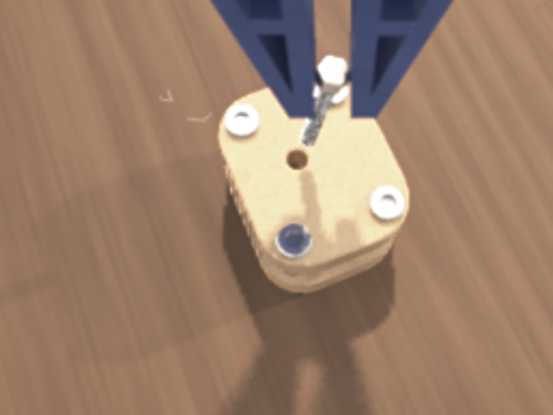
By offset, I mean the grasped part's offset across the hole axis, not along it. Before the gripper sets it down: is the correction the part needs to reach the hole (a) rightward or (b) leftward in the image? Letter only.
b
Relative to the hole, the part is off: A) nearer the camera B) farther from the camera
B
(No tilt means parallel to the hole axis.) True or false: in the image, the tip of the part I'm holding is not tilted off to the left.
False
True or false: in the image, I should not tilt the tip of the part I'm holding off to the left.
True
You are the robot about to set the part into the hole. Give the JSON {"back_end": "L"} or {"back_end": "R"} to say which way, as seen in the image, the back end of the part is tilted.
{"back_end": "R"}
